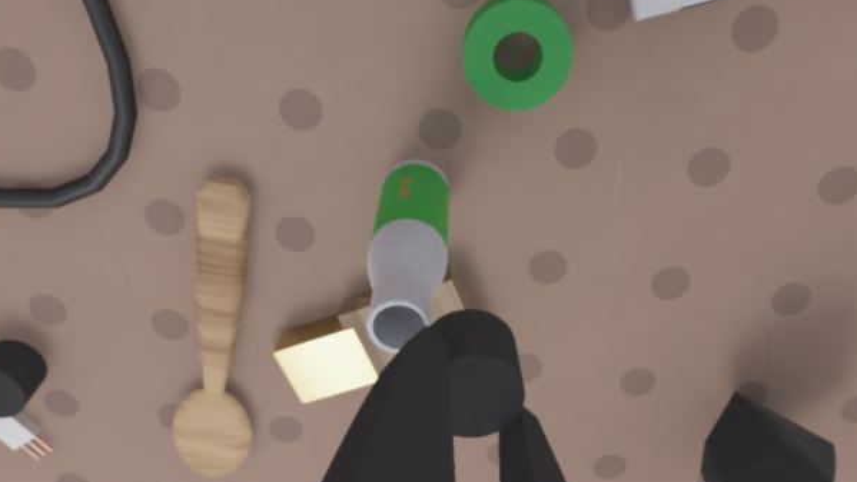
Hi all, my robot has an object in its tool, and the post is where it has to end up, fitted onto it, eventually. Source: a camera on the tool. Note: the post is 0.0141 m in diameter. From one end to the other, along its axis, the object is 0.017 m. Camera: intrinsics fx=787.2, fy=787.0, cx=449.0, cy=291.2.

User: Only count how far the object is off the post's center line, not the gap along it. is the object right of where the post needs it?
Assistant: yes
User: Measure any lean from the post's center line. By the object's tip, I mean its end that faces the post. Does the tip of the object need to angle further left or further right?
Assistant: Further right
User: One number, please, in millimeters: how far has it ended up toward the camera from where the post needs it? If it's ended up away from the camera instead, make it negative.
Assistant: -0.8 mm
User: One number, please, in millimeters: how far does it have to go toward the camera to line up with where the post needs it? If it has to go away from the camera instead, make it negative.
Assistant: +0.8 mm
